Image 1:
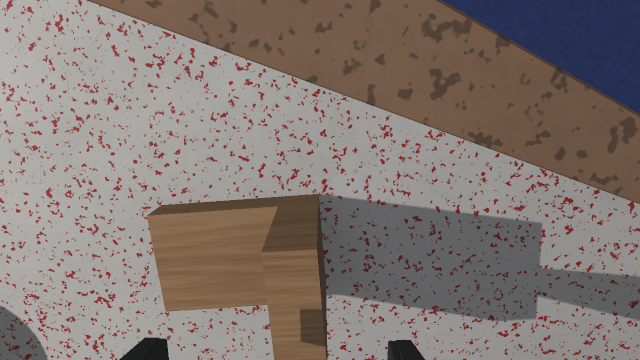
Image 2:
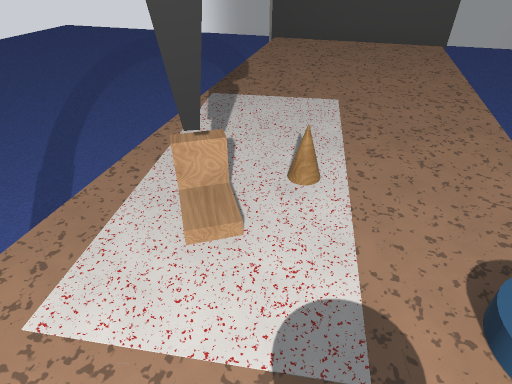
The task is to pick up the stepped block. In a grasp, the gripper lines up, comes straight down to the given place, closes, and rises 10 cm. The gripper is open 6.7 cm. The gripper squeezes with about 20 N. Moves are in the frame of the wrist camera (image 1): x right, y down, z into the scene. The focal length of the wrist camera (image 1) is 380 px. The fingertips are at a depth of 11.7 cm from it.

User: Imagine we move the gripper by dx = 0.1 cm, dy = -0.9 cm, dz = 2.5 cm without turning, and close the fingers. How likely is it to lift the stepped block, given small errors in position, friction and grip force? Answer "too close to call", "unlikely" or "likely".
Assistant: too close to call

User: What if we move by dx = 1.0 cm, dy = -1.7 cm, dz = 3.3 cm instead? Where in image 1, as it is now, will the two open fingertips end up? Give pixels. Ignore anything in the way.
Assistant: (226, 274) and (396, 276)

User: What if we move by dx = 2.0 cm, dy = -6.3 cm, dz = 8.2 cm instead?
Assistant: (269, 163) and (397, 164)

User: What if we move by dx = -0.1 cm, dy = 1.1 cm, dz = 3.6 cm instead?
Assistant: (202, 343) and (369, 344)

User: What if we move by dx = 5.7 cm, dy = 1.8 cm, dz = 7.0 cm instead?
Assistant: (342, 327) and (479, 329)

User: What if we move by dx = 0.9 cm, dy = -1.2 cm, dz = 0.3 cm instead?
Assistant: (201, 313) and (413, 315)

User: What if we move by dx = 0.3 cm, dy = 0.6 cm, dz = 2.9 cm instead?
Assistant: (207, 338) and (382, 340)

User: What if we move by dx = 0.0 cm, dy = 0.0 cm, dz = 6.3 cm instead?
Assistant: (221, 294) and (363, 295)
